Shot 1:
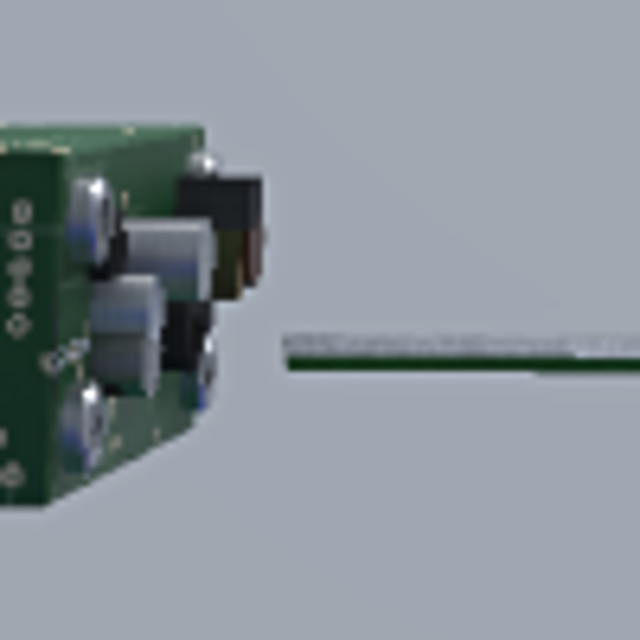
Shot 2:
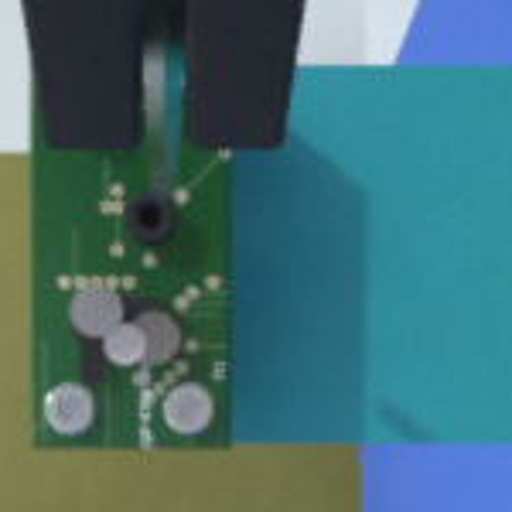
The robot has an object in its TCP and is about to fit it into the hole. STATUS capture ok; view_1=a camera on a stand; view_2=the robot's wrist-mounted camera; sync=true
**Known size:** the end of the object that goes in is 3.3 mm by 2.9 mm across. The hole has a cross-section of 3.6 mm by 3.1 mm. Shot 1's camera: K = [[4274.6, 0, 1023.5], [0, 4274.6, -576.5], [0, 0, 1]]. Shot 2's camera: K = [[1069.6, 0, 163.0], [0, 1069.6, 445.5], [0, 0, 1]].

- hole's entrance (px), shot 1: [198, 332]
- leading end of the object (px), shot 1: [287, 351]
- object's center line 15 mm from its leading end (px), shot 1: [464, 353]
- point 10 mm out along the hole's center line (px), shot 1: [318, 333]
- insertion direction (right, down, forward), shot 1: [-1.00, -0.01, 0.01]
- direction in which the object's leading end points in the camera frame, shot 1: [-1.00, -0.01, 0.01]
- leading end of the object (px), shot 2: [163, 188]
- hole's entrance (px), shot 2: [149, 216]
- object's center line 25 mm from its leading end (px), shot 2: [163, 146]
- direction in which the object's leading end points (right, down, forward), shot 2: [0.00, -0.07, 1.00]
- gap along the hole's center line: 7.0 mm
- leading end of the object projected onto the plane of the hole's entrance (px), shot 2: [163, 197]
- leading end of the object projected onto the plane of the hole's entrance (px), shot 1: [203, 351]

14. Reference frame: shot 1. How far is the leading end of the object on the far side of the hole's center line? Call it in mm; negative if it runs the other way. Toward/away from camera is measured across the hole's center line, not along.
2.6

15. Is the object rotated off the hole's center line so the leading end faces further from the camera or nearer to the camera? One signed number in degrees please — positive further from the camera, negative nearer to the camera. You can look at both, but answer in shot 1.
0

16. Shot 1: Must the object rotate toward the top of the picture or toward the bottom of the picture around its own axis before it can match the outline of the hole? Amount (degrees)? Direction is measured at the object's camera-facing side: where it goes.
Can't tell exactly from this view: somewhere between 14 degrees up and 18 degrees down. I'd look again from closer, or from another side.
